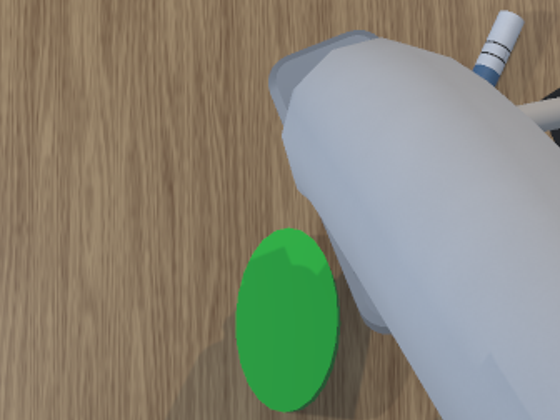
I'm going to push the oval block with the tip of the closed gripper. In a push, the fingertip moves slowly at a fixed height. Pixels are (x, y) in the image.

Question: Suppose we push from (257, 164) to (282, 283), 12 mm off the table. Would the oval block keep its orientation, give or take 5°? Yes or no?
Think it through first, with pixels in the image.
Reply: In the image, it goes mostly down.
The center of mass is at (289, 321).
The push's line passes through the center of mass.
Pushing down, through the center of mass, slides it with almost no turn.
Answer: Yes
